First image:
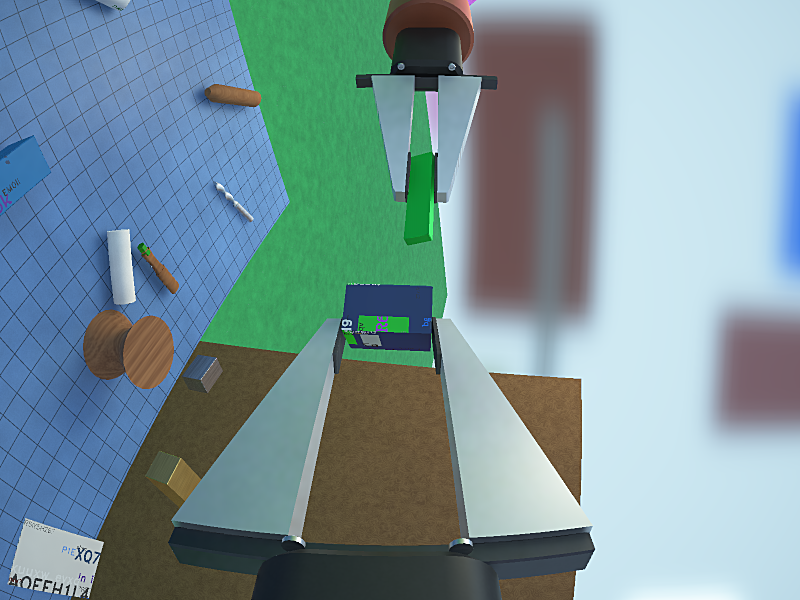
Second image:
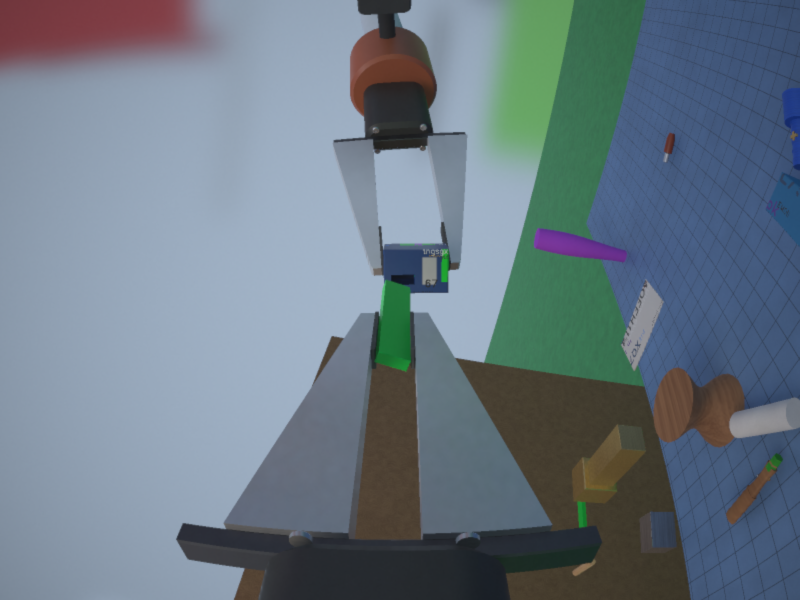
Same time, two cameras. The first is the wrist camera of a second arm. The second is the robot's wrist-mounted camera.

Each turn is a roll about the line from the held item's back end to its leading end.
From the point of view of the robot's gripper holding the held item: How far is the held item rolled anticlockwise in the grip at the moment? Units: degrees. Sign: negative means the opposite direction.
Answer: -20
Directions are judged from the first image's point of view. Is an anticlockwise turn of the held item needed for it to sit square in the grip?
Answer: no
